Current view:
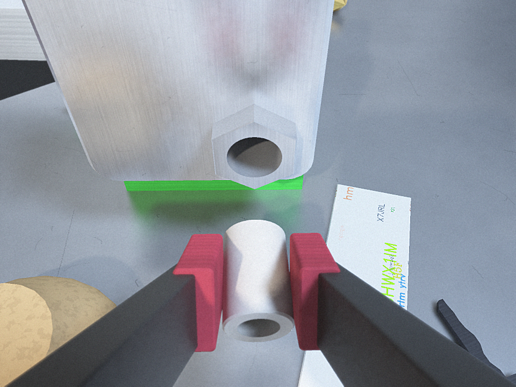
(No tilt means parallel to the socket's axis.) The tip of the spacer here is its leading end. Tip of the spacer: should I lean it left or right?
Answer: Right.
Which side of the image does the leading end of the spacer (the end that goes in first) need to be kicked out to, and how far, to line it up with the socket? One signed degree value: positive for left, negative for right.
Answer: -2°
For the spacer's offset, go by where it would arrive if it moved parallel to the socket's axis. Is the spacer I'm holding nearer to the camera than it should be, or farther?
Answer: It's farther than it should be.
